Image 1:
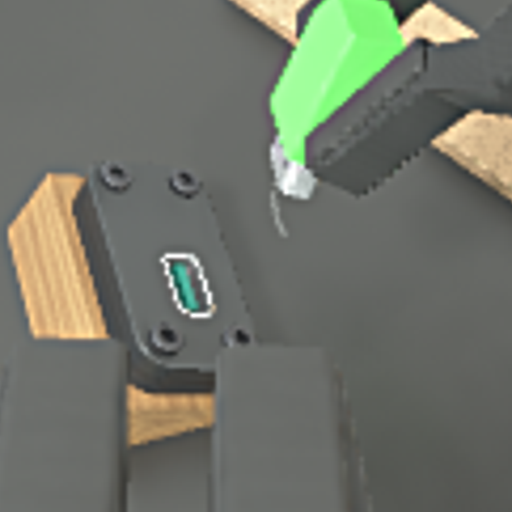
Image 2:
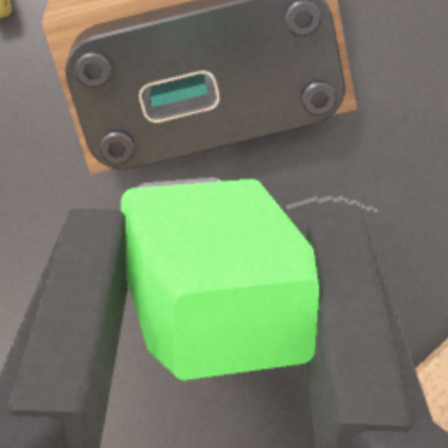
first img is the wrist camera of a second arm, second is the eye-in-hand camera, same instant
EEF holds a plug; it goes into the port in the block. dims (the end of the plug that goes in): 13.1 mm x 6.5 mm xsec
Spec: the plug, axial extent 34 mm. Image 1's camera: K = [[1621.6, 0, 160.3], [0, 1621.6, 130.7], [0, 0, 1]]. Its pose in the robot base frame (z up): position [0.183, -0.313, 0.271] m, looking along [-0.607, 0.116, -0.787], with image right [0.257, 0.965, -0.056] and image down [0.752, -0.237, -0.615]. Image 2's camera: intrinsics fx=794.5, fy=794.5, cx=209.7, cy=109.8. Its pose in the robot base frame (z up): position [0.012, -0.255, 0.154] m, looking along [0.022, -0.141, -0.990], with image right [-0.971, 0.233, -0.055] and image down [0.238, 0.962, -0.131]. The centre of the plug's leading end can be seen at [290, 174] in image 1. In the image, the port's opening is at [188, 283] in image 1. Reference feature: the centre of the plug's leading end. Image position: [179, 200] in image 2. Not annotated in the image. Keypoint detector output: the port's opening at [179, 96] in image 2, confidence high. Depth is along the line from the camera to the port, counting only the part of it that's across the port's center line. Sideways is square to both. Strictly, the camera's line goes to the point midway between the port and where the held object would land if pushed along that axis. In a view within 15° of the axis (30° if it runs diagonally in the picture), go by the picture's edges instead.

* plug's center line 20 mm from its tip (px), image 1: [336, 83]
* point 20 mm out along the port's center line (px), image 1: [235, 218]
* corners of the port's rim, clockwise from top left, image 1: [163, 254], [194, 256], [213, 313], [181, 312]
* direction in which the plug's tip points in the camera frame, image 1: [-0.35, 0.78, 0.51]
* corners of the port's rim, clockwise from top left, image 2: [138, 88], [210, 70], [219, 105], [148, 122]
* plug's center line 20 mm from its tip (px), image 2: [214, 267]
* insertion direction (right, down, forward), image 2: [-0.06, -0.35, 0.94]
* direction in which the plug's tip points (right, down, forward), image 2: [-0.24, -0.29, 0.93]
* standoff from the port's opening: 35 mm
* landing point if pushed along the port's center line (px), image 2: [173, 114]
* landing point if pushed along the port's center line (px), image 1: [204, 292]

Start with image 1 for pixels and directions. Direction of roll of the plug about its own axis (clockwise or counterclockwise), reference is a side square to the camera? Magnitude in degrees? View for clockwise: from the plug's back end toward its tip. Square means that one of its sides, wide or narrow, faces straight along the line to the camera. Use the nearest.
24° counterclockwise

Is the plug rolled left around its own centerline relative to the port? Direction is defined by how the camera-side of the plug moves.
yes

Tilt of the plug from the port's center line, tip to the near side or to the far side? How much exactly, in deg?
8° to the near side

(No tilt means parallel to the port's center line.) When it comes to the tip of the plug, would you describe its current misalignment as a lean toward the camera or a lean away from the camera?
Toward

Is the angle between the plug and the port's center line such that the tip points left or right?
right
